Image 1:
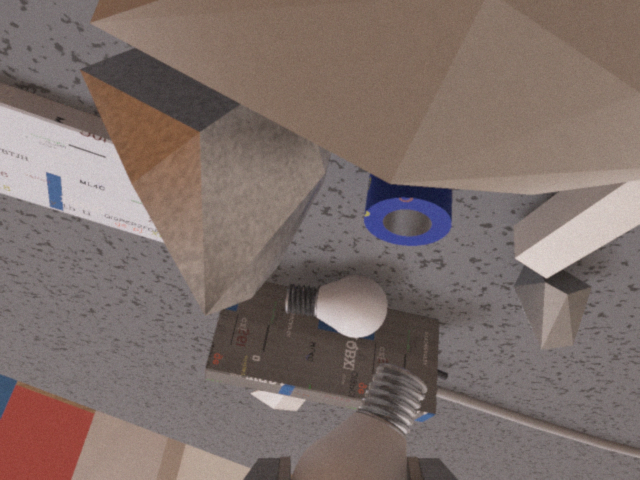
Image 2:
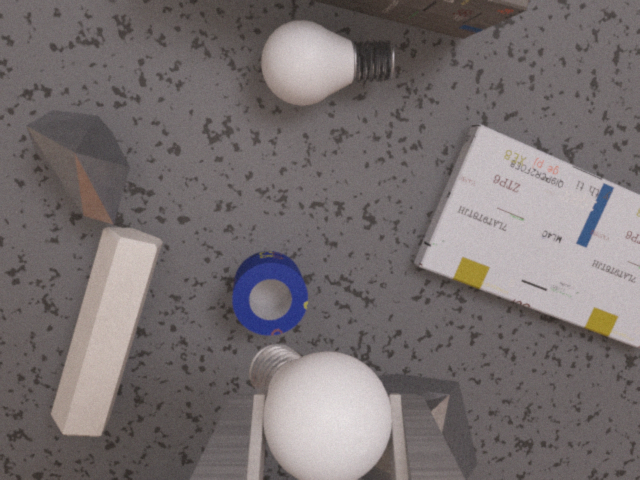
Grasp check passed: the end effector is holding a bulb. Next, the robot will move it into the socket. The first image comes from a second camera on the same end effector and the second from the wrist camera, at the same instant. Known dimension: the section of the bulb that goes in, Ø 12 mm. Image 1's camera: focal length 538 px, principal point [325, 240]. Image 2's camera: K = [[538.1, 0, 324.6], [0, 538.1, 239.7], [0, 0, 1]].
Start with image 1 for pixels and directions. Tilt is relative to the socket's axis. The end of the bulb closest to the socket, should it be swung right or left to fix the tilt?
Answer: It should be swung left.

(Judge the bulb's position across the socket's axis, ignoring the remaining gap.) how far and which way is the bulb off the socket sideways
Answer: 1.8 mm right

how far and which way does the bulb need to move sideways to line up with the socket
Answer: 1.8 mm left

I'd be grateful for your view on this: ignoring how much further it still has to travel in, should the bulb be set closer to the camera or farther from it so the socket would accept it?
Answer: farther

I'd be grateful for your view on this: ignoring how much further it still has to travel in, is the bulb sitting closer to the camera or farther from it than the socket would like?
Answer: closer

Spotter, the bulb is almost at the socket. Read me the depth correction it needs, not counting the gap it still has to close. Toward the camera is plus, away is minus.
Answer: -3.1 mm
